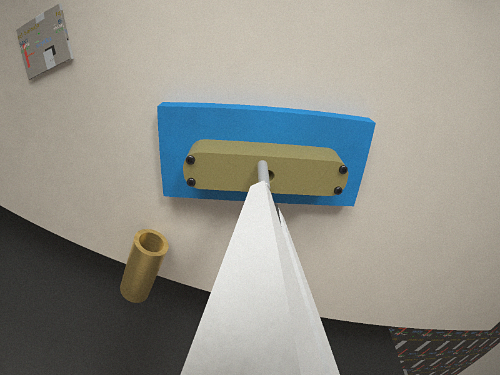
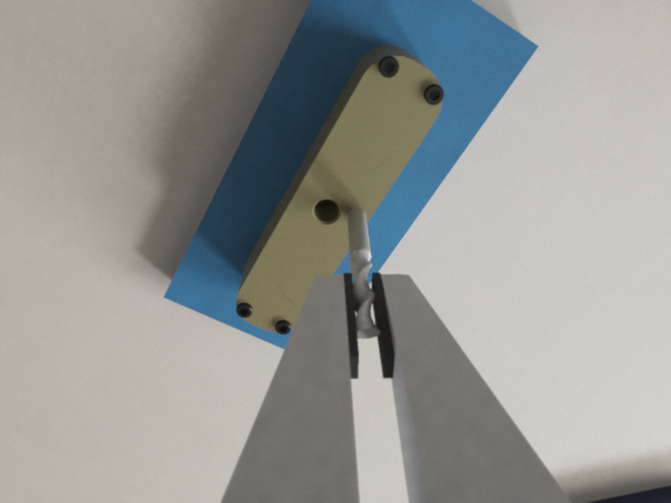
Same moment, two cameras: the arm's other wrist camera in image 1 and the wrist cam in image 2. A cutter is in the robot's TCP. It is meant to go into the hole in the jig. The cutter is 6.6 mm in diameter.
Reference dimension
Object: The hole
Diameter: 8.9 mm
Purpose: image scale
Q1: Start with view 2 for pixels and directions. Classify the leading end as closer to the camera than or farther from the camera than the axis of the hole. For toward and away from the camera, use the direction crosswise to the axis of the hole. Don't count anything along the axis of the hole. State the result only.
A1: Farther
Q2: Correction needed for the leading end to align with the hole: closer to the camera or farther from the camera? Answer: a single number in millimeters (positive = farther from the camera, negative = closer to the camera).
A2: -1.7
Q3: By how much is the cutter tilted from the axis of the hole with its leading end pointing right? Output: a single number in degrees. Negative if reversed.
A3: +1
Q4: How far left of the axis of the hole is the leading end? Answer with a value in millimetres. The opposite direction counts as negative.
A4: -10.7
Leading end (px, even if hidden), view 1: (262, 164)
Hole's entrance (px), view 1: (267, 176)
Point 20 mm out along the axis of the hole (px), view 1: (269, 191)
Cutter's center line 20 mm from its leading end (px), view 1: (263, 178)
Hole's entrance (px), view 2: (326, 211)
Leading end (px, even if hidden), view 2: (356, 215)
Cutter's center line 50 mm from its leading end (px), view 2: (363, 290)
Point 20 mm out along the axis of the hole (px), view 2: (326, 236)
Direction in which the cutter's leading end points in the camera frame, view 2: [0.00, -0.47, 0.88]
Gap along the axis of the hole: 1.4 mm
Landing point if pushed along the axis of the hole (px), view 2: (356, 214)
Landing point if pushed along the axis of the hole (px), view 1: (262, 163)
